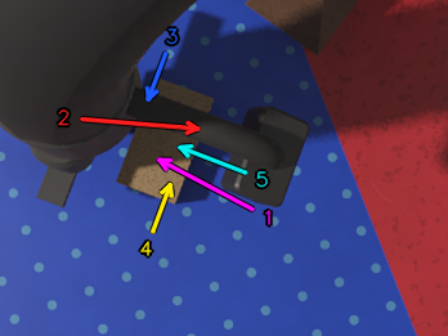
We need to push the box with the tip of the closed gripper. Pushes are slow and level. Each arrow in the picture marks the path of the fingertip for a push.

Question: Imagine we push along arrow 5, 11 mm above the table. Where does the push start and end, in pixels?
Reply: From [245, 172] to [180, 147]

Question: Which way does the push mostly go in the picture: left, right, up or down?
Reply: left

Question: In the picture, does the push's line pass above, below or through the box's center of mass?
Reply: Through it

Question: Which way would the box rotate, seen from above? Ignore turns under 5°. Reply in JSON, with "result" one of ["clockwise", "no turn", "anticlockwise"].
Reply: {"result": "no turn"}
